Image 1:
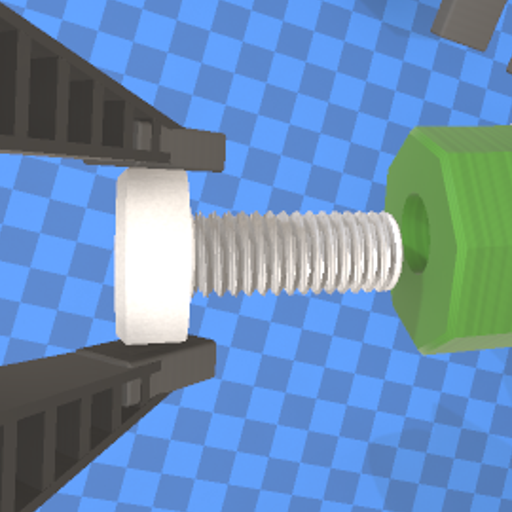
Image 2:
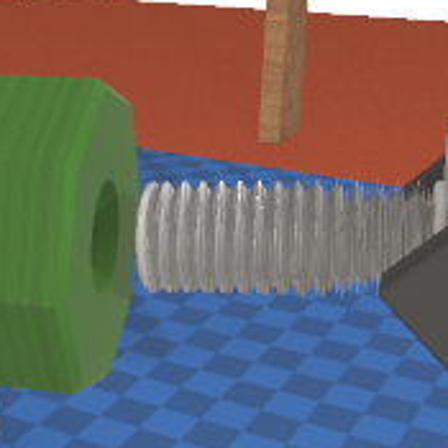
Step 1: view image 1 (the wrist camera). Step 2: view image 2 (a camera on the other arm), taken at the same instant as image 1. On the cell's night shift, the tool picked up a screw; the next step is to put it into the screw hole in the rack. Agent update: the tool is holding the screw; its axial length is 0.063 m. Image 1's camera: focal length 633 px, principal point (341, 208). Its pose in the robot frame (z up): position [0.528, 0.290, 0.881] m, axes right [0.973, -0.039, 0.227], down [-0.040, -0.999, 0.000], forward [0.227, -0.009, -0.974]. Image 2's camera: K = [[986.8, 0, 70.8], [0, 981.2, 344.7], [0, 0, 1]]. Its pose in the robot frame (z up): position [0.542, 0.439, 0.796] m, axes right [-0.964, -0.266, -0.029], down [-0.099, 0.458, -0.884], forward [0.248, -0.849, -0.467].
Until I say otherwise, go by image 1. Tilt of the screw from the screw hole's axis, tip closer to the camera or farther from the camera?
farther
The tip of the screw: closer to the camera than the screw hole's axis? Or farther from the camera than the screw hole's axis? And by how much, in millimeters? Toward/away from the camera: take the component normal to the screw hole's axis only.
farther, 1.2 mm
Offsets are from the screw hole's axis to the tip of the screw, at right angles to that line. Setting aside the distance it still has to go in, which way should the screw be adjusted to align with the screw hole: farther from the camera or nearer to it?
Nearer
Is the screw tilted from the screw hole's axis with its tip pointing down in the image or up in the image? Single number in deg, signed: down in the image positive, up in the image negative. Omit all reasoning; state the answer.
2
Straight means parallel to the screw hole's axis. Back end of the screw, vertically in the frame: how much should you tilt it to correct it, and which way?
2°, down
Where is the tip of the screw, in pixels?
(388, 251)
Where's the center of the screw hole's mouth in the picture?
(414, 233)
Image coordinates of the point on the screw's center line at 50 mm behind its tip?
(178, 254)
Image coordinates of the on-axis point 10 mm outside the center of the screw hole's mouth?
(376, 235)
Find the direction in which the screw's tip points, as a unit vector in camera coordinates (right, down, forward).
[0.95, 0.01, 0.31]
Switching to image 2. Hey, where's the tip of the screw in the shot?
(148, 237)
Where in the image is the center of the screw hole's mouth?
(105, 237)
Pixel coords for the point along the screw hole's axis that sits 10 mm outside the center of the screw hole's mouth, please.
(162, 241)
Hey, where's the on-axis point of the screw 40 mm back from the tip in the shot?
(385, 239)
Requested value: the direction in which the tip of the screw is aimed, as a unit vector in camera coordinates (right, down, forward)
[-0.94, -0.05, 0.32]
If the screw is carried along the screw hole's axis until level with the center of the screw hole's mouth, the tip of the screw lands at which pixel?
(111, 234)
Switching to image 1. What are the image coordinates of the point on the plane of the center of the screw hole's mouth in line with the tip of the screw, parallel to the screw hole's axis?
(414, 249)
